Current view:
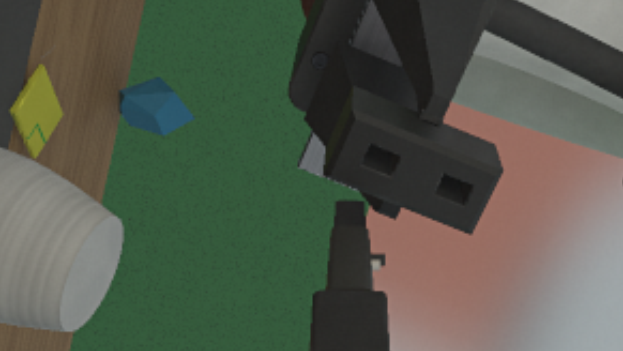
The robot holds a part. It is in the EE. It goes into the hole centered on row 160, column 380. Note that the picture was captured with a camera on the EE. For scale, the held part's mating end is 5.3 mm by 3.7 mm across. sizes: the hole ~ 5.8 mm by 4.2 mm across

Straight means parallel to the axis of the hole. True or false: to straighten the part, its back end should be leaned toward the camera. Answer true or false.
true
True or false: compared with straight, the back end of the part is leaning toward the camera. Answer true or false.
false
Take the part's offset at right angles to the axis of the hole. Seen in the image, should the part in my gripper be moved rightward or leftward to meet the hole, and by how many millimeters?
Rightward, 5.4 mm
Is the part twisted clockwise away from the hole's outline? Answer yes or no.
No
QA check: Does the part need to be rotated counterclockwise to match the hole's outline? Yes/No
No
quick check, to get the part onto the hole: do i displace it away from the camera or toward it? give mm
toward the camera, 8.4 mm
